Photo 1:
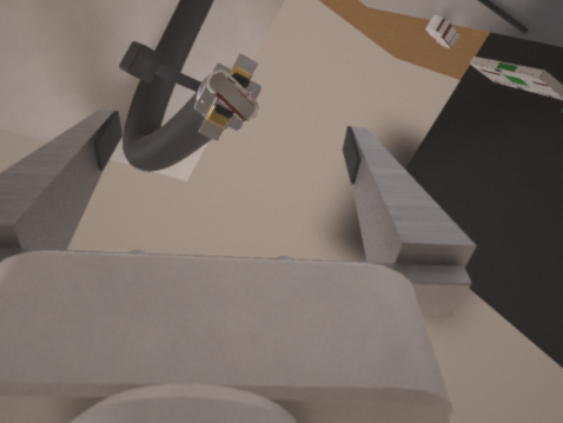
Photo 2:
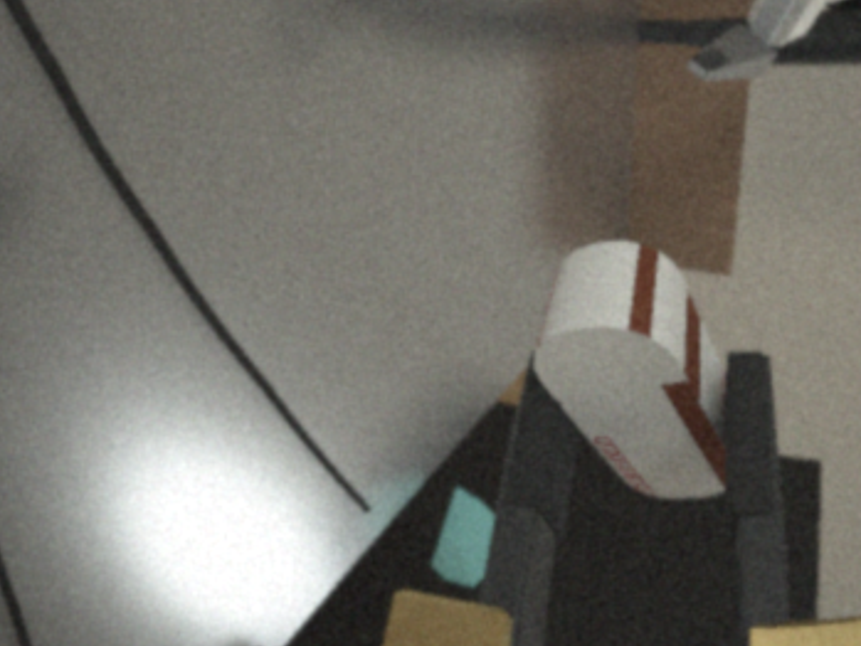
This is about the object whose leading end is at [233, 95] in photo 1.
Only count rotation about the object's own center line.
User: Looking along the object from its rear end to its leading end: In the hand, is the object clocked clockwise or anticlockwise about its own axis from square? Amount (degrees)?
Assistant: anticlockwise, 16 degrees

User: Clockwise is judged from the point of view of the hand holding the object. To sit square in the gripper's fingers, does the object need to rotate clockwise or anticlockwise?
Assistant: clockwise

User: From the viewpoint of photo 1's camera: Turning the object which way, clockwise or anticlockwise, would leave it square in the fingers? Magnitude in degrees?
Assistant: anticlockwise, 16 degrees
